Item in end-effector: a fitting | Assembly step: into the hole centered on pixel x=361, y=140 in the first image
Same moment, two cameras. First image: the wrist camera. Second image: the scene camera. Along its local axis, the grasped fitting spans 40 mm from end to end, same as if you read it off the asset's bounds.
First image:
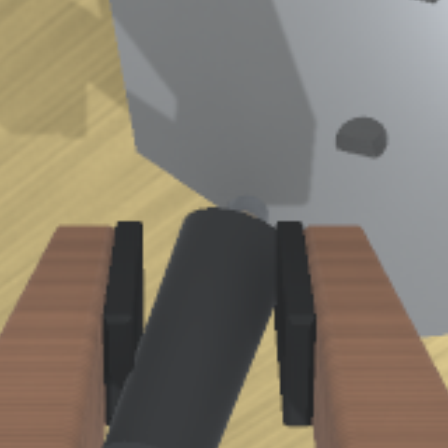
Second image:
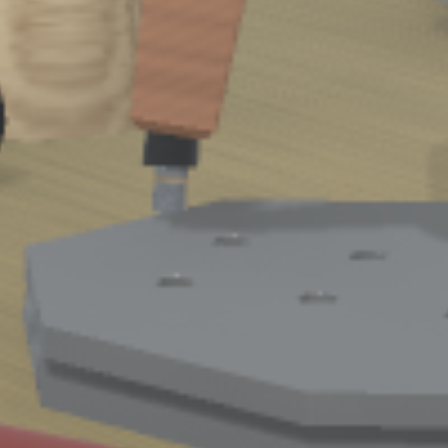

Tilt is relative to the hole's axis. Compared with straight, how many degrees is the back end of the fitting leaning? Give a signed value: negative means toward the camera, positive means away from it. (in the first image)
-4°
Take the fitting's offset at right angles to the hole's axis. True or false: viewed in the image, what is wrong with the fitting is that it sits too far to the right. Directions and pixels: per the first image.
False
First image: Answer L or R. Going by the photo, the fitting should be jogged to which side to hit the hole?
R
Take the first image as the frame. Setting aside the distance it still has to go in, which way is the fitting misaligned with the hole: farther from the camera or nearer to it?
Farther
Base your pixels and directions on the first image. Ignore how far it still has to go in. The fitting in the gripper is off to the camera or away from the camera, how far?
Away from the camera, 6 mm.
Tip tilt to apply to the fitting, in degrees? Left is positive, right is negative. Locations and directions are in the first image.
+11°
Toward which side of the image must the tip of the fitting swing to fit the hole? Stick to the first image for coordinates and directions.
Left
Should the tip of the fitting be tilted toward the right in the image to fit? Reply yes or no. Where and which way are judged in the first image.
no
